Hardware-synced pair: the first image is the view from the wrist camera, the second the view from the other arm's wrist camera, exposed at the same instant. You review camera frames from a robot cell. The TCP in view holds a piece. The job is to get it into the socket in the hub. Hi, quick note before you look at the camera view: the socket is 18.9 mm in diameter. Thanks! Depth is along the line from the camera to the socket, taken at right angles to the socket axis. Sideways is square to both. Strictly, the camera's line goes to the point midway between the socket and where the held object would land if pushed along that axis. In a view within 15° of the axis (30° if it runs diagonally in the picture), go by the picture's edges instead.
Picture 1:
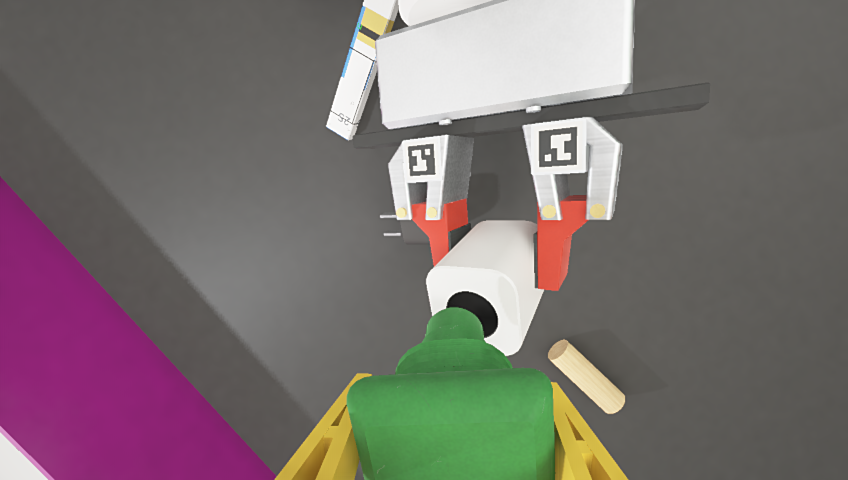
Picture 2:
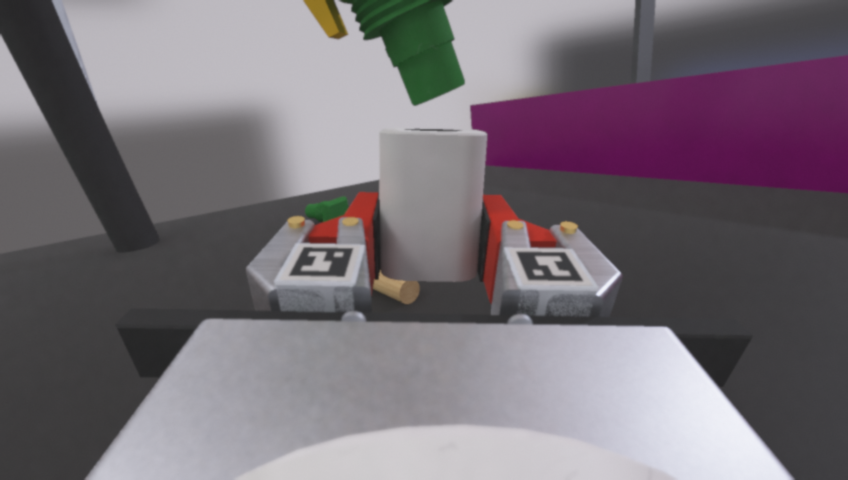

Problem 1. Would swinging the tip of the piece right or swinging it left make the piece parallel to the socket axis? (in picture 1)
right
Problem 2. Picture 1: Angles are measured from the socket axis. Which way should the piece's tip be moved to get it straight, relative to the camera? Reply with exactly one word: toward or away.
toward
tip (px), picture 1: [454, 331]
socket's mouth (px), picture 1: [471, 315]
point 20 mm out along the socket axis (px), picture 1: [447, 351]
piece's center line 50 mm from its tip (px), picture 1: [452, 469]
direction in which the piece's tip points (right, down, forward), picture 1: [0.09, -0.30, 0.95]
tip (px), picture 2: [439, 95]
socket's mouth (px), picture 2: [433, 129]
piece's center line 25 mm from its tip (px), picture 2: [408, 13]
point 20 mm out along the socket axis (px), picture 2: [435, 64]
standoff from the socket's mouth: 10.9 mm
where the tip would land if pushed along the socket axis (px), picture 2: [437, 130]
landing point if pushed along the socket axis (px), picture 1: [466, 313]
